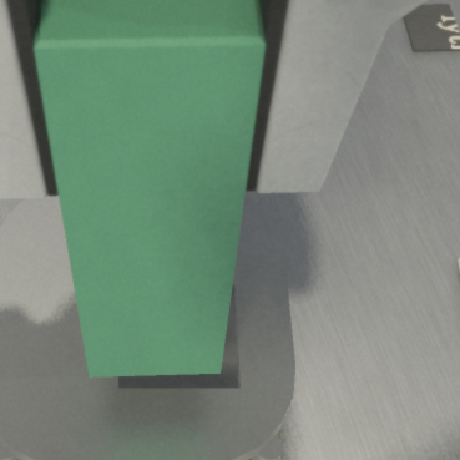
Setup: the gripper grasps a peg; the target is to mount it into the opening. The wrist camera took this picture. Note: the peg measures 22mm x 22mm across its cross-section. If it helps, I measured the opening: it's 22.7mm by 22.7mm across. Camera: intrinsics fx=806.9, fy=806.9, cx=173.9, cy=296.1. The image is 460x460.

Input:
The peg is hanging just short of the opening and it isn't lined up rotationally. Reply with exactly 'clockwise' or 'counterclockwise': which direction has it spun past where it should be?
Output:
counterclockwise
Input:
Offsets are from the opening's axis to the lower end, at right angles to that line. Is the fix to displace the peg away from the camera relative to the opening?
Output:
Yes
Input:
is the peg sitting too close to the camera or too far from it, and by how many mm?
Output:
too close to the camera, 4.4 mm
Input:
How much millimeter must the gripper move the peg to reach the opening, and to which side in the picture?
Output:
4.6 mm to the right
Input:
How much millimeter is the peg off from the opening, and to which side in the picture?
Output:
4.6 mm to the left
